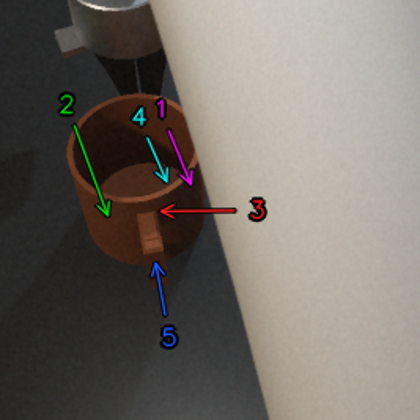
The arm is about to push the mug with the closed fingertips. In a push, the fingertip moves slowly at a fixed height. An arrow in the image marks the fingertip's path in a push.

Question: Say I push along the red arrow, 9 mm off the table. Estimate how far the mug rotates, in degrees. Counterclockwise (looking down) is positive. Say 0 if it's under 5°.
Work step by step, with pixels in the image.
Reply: The push goes from (234, 210) to (161, 211).
In the image, it goes mostly left.
The center of mass is at (142, 192). Projected to the push's height, it's at (146, 211).
The push's line passes through the center of mass.
Pushing left, through the center of mass, slides it with almost no turn.
Answer: 0
